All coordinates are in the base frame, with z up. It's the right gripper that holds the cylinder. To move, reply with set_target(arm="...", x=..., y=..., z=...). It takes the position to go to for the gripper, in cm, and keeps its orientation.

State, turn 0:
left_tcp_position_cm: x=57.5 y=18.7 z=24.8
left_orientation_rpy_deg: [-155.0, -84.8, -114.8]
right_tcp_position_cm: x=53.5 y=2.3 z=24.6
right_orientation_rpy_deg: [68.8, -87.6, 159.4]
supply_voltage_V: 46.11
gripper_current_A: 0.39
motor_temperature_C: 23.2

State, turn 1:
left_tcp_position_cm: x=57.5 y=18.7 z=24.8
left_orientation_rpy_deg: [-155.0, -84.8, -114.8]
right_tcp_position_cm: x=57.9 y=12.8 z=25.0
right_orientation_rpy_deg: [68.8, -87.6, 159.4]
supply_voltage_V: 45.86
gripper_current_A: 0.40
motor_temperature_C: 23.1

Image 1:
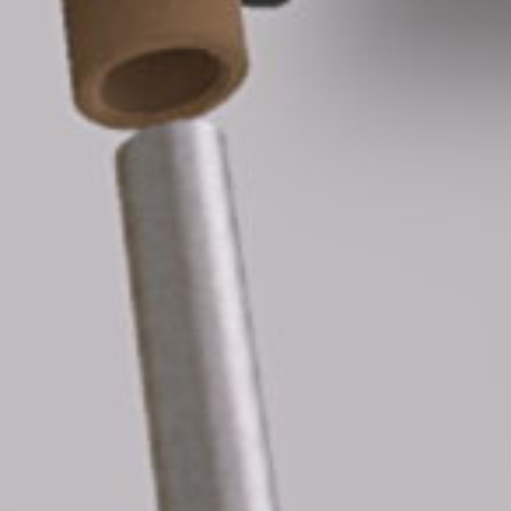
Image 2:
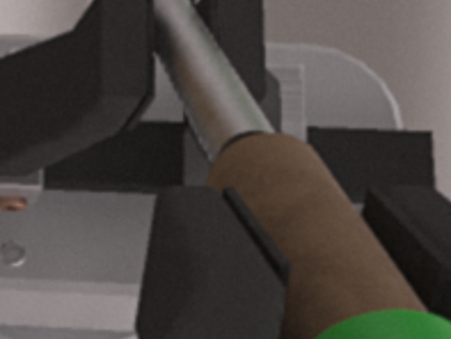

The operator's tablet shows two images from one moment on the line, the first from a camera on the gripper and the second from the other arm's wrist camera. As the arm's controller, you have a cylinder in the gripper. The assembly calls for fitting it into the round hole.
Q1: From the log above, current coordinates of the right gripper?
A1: x=57.9 y=12.8 z=25.0
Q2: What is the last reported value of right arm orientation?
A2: [68.8, -87.6, 159.4]
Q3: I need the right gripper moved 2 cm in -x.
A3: set_target(arm="right", x=55.9, y=12.8, z=25.0)
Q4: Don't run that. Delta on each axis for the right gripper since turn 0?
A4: x=4.4 y=10.5 z=0.4
